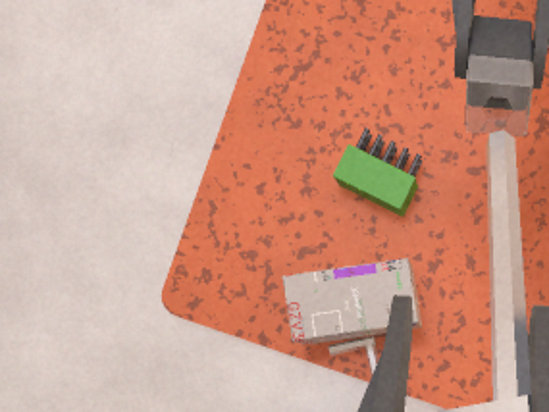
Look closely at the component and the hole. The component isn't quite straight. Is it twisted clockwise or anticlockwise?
anticlockwise

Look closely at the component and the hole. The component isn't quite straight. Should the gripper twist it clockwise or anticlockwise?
clockwise

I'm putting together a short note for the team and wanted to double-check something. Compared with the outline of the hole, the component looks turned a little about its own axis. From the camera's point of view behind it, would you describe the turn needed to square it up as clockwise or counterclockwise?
Clockwise

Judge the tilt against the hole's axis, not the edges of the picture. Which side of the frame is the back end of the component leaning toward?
Right

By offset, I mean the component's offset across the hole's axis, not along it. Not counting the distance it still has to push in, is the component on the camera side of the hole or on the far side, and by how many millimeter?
On the far side, 4.0 mm.

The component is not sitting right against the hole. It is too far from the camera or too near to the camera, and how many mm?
Too far from the camera, by 4.0 mm.

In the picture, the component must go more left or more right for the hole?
More left

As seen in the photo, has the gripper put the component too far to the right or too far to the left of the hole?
It has put it too far to the right.

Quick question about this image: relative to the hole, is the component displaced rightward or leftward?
It's displaced rightward.
